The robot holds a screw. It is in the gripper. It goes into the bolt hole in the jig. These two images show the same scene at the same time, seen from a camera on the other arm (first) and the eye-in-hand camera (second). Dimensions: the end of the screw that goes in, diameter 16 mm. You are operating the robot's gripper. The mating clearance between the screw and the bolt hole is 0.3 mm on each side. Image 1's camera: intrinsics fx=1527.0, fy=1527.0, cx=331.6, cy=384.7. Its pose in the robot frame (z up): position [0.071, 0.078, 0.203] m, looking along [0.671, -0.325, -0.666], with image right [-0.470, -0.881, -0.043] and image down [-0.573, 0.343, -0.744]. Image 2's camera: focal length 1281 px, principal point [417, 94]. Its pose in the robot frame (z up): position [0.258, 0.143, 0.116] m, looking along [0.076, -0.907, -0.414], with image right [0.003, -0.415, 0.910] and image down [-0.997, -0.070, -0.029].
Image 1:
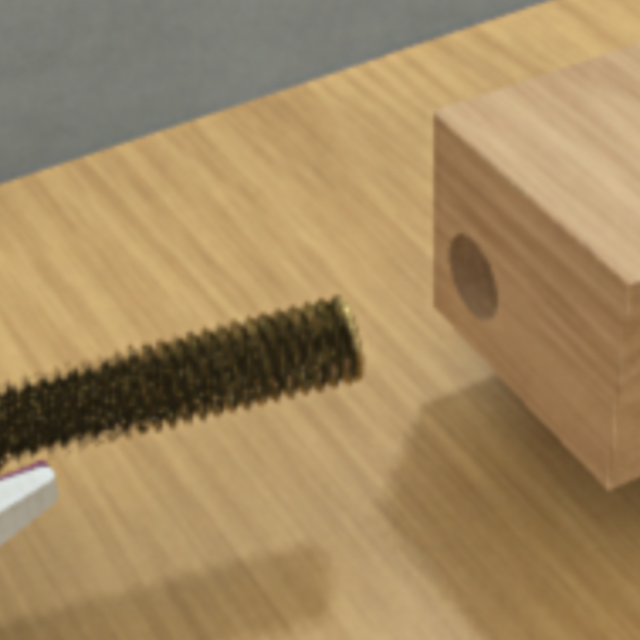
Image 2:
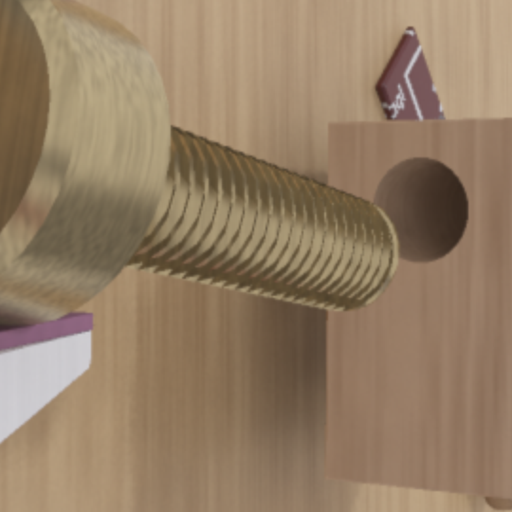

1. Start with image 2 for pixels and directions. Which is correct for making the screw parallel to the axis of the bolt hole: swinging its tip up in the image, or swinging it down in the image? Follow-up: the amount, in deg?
Up, 10 degrees

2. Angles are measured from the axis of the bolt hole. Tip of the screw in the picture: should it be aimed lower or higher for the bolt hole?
higher

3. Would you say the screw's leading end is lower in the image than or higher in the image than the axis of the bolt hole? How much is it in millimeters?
Lower, 6 mm

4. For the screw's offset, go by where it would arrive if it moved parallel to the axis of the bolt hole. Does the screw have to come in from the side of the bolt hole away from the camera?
No

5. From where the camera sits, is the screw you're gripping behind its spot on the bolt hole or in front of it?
In front
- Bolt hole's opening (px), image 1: [472, 277]
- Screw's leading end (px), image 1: [350, 337]
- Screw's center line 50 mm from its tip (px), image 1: [62, 410]
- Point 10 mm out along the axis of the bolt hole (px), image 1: [425, 295]
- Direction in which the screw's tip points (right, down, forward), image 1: [0.95, -0.24, 0.19]
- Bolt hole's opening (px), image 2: [419, 209]
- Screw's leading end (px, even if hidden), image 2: [349, 255]
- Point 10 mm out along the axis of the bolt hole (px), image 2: [392, 210]
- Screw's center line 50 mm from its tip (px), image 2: [122, 187]
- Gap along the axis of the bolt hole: 28 mm
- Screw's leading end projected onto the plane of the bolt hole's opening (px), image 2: [433, 247]
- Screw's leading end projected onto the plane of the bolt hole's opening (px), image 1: [490, 284]

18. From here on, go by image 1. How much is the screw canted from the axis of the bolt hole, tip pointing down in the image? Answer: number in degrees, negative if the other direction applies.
7

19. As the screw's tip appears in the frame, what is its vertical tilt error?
Tip tilted down
